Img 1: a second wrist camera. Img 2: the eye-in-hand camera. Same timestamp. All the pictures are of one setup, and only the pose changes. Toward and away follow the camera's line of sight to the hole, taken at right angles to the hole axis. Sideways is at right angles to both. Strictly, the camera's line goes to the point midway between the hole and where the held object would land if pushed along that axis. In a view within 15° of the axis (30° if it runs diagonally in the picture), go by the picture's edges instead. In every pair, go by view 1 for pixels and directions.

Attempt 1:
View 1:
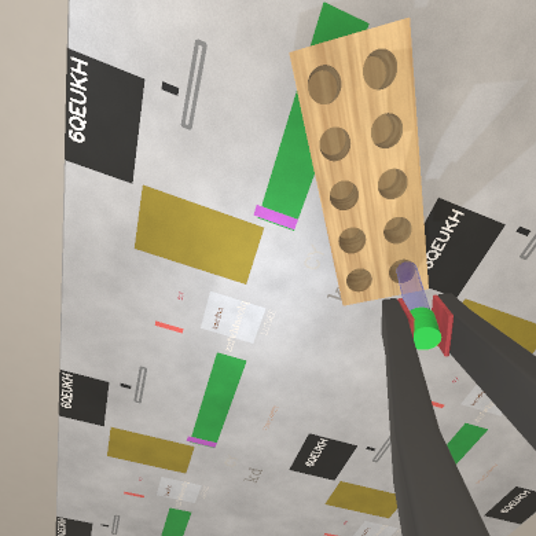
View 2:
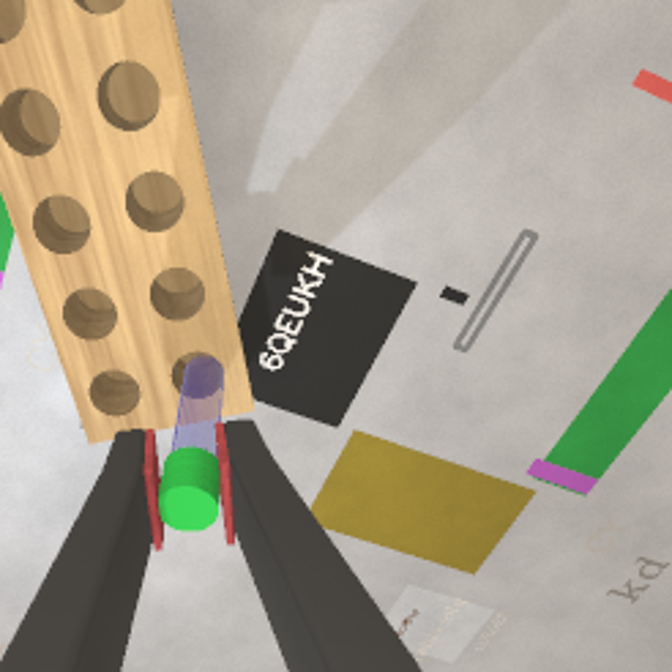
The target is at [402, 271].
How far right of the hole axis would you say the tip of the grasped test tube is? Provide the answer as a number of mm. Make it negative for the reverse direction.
2.9
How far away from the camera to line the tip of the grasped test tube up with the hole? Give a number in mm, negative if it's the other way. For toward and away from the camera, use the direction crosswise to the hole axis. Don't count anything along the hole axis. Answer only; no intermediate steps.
0.3

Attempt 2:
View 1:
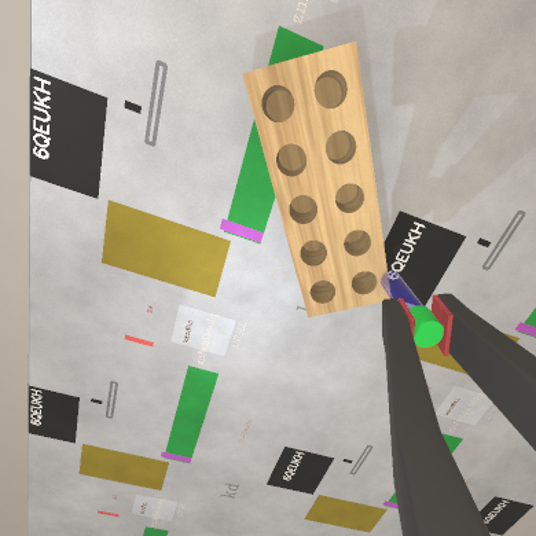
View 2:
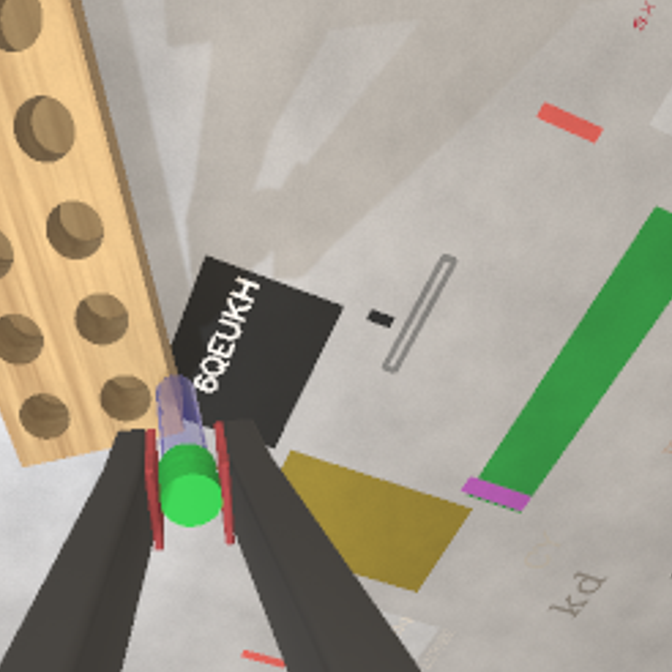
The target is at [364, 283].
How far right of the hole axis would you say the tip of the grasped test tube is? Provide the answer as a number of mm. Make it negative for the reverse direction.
14.8

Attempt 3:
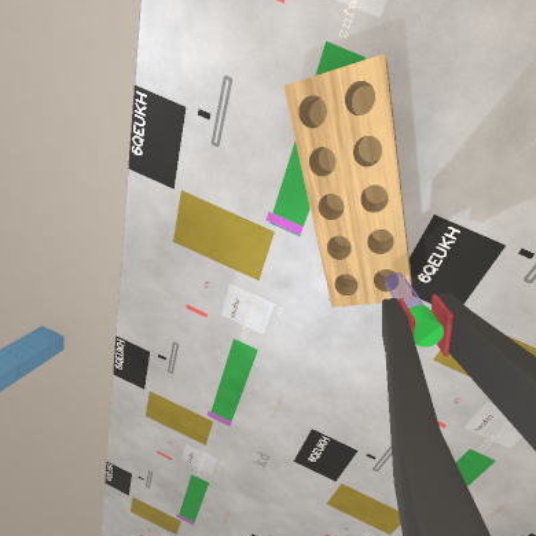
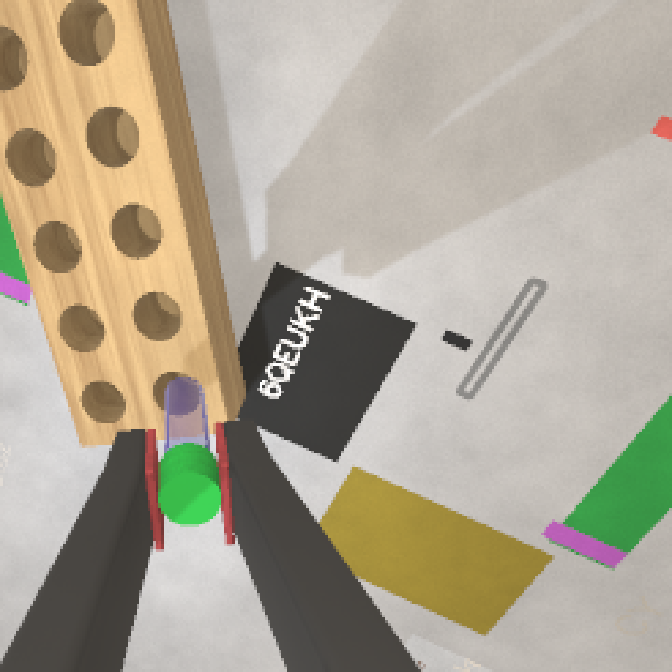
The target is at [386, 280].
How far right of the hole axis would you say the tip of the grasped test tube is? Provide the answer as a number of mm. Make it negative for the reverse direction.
5.2
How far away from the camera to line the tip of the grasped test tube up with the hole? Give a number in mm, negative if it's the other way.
4.7

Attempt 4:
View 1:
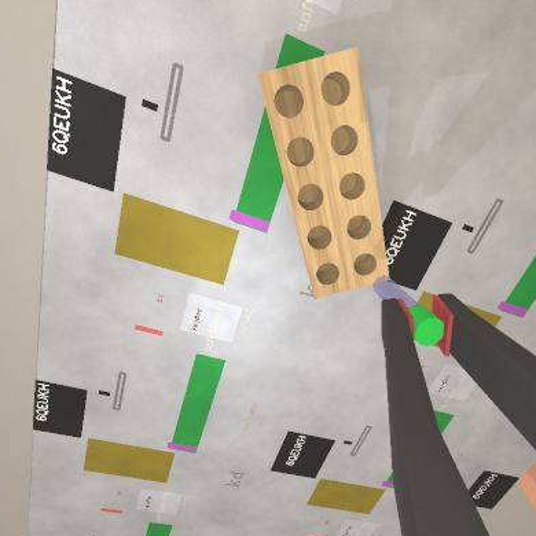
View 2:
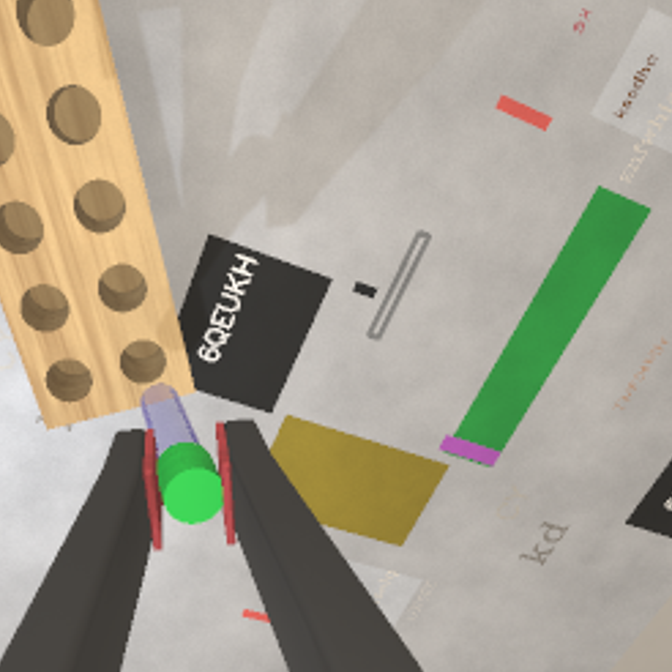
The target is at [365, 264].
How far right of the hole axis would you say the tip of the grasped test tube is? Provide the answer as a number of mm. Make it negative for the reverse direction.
4.1
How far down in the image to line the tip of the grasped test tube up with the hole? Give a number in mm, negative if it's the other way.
-3.4
